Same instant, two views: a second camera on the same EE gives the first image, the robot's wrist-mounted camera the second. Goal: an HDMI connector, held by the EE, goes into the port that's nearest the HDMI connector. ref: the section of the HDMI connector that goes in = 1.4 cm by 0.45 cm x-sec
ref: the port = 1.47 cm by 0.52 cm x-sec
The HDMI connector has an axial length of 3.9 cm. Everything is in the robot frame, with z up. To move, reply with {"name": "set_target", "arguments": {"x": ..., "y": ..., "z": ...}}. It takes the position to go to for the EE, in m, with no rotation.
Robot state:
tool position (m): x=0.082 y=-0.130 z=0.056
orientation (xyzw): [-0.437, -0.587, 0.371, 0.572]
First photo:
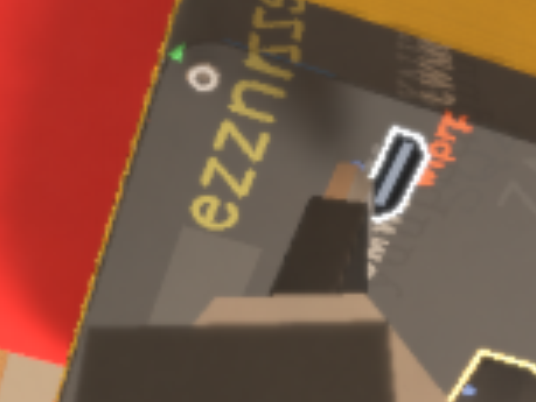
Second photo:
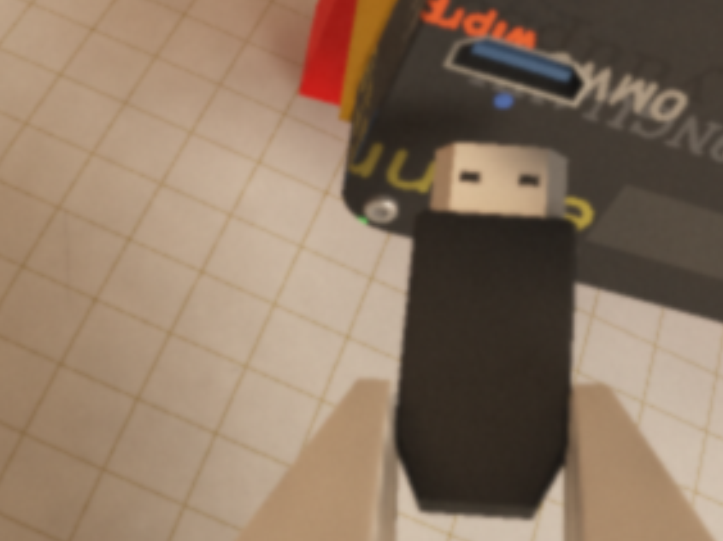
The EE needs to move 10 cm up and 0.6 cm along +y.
{"name": "set_target", "arguments": {"x": 0.082, "y": -0.124, "z": 0.156}}
